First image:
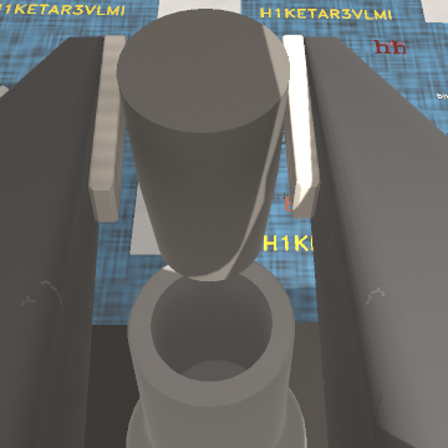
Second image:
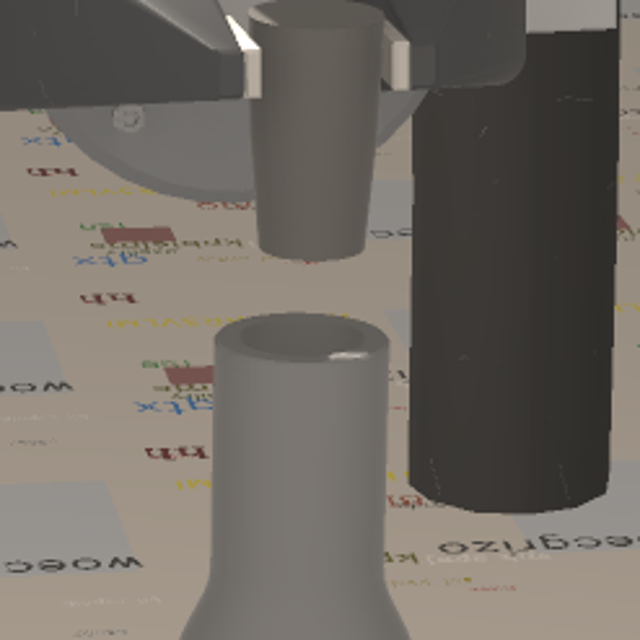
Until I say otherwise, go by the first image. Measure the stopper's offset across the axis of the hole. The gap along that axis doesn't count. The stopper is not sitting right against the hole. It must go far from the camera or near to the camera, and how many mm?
Near to the camera, by 5.7 mm.
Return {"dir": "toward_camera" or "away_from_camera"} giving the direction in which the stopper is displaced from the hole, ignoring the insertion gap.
{"dir": "away_from_camera"}
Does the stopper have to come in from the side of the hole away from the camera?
Yes
